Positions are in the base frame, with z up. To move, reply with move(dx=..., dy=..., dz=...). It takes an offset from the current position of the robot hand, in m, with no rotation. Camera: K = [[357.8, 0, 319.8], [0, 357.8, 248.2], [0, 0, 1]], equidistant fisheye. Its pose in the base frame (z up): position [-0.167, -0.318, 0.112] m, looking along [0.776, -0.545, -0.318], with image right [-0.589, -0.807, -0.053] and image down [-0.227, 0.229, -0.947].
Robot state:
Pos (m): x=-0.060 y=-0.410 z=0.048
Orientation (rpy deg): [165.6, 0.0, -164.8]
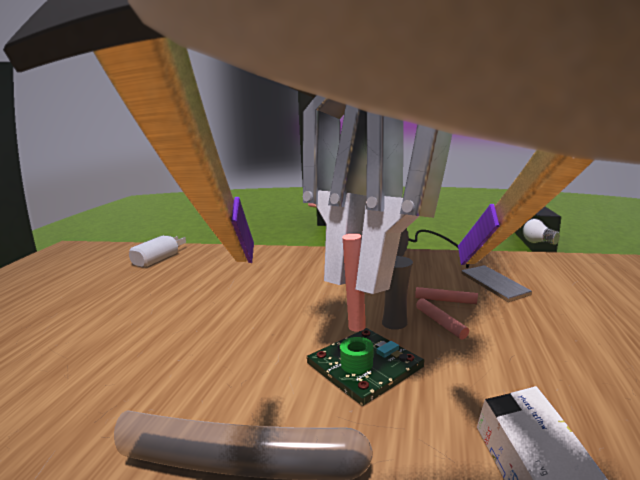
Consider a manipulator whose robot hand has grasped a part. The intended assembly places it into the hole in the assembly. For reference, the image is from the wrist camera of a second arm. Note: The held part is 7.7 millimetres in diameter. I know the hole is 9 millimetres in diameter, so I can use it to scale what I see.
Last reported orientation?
[165.6, 0.0, -164.8]
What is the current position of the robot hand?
x=-0.060 y=-0.410 z=0.048
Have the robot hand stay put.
move(dx=0.000, dy=0.000, dz=0.000)
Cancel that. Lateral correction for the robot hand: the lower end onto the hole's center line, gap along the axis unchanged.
move(dx=0.001, dy=0.000, dz=0.000)
